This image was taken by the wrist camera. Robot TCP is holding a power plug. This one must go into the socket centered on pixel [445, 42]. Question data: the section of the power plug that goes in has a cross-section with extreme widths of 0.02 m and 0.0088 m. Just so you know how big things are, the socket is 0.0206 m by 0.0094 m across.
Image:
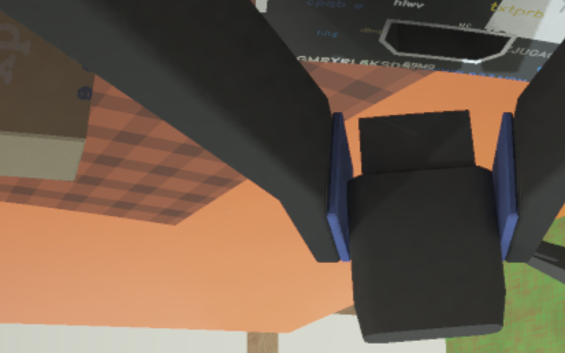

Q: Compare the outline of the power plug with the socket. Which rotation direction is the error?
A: Counterclockwise
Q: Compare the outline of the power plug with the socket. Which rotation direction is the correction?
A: Clockwise
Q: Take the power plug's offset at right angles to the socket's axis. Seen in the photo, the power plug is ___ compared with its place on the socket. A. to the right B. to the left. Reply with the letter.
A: B
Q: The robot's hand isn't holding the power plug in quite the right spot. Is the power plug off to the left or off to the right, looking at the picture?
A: It's off to the left.
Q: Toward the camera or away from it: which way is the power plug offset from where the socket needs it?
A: Away
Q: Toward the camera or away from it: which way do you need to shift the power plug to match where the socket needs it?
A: Toward
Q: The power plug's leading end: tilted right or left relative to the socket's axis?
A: Left
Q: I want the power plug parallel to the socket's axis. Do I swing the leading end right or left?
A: Right
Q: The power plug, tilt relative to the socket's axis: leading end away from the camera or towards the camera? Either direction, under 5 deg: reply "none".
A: none
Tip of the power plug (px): (413, 123)
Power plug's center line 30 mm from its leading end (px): (428, 278)
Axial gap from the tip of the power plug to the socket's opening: 8.5 mm
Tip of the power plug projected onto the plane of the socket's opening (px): (412, 83)
